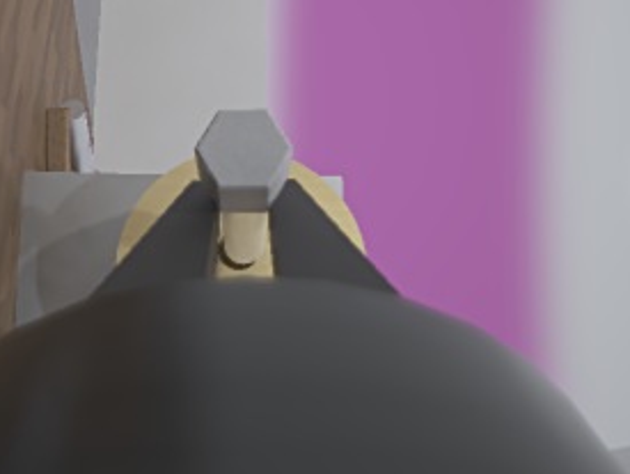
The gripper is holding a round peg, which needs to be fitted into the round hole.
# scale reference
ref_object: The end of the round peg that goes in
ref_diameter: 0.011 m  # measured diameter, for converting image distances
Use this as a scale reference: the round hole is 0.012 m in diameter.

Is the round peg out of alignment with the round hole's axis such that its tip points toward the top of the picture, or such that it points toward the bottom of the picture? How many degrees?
Down, 5°
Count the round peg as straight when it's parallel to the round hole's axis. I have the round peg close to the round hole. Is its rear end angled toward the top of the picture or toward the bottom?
Top
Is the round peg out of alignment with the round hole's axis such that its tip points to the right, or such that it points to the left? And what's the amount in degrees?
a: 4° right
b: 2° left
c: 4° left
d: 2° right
a
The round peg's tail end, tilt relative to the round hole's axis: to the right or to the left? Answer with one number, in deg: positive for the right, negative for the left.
-4
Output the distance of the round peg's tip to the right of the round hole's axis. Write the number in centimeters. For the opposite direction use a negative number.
0.09
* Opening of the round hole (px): x=238, y=249
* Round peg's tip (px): x=244, y=244
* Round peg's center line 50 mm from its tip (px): x=243, y=185
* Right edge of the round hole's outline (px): x=259, y=249
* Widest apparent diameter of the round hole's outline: 42 px
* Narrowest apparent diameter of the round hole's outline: 41 px
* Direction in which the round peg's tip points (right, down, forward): [0.02, 0.43, 0.90]
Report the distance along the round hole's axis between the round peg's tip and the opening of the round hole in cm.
Can't tell exactly when looking along the axis: roughly 0.70 to 3.00 cm. A side view would settle it.
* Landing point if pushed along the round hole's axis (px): x=241, y=250
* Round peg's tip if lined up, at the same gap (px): x=241, y=244
